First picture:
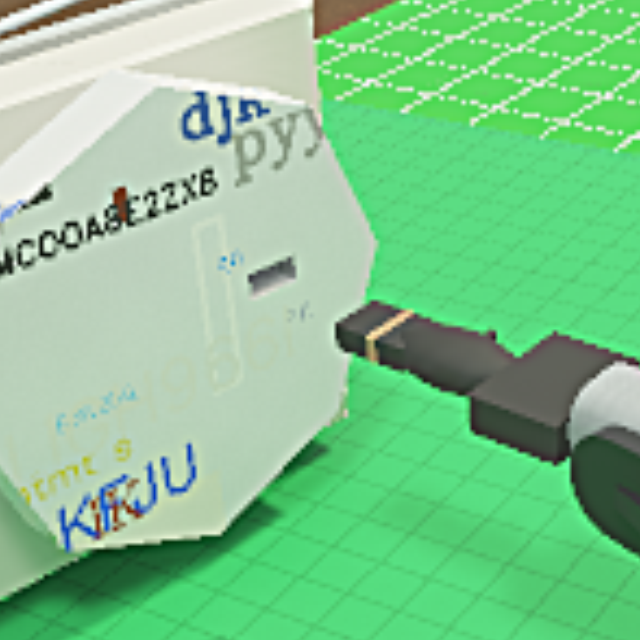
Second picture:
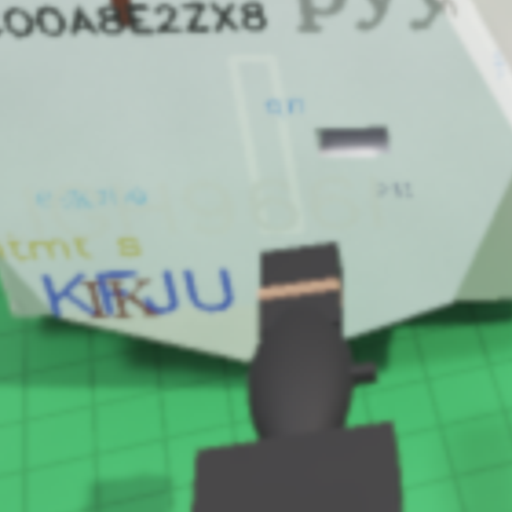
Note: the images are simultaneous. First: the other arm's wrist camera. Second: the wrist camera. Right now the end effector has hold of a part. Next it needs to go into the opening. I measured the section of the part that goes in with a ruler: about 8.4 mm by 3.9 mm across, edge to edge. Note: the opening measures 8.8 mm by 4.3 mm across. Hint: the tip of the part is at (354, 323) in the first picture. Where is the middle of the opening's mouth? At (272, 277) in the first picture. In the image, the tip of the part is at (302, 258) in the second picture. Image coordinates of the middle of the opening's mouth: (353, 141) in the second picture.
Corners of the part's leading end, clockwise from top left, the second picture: (262, 251), (336, 241), (341, 265), (268, 275)
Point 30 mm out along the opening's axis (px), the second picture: (327, 317)
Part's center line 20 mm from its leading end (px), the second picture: (300, 394)
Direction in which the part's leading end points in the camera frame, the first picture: [-0.76, -0.29, 0.58]
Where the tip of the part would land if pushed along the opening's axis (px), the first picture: (254, 276)
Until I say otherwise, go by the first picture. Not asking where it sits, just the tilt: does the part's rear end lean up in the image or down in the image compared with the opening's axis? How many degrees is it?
4 deg up
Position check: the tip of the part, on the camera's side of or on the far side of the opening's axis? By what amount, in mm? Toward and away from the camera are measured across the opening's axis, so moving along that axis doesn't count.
4 mm to the camera's side
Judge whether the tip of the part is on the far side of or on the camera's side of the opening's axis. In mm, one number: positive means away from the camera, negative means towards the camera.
-4
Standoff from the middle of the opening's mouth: 22 mm
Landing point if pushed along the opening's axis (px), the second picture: (323, 132)
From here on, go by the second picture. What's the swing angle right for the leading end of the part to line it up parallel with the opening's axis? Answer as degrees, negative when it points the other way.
+6
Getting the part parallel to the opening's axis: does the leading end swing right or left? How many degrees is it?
6 deg right
